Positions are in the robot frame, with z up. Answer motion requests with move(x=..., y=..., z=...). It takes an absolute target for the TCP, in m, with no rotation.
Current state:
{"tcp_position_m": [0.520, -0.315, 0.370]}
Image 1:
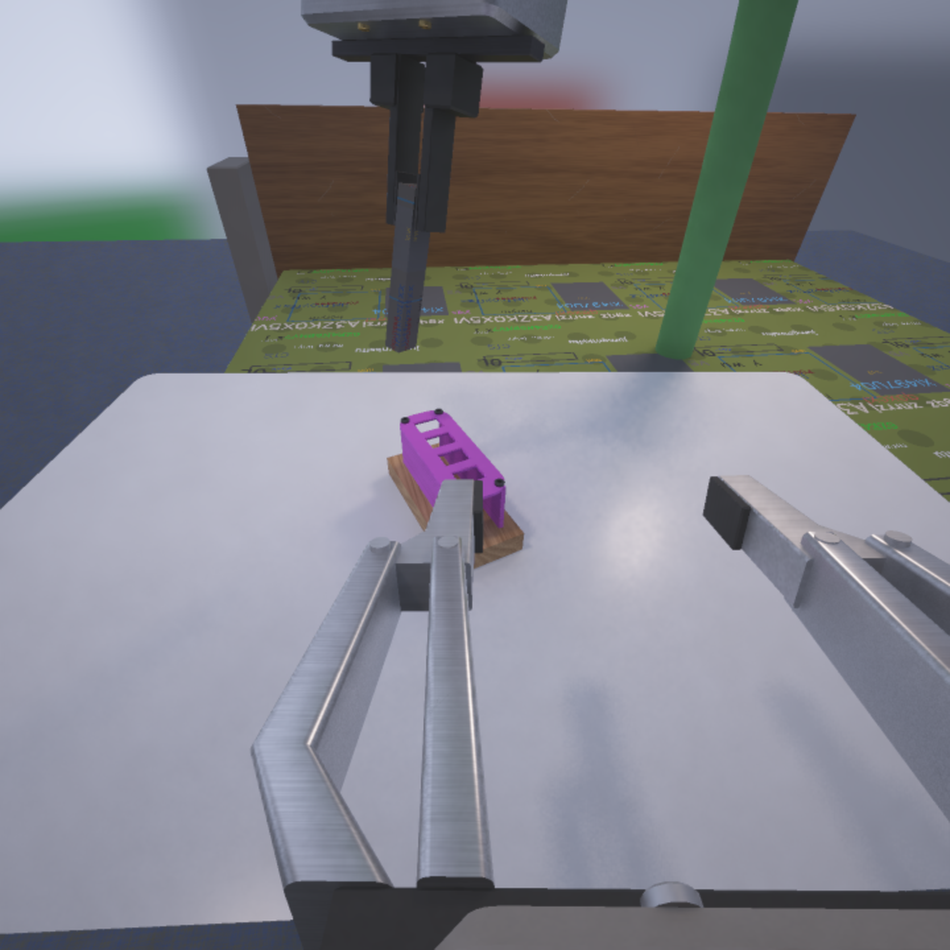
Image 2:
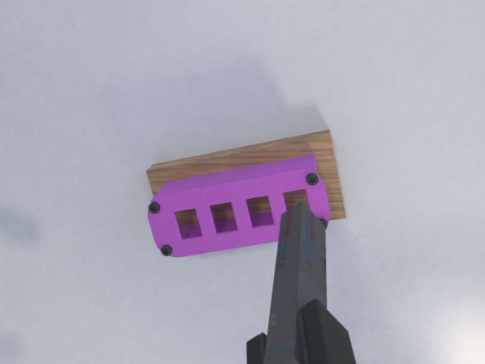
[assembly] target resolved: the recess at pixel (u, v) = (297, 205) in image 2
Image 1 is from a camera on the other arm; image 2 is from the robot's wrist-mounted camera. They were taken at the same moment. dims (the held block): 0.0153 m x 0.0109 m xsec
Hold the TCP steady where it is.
move(x=0.520, y=-0.315, z=0.370)
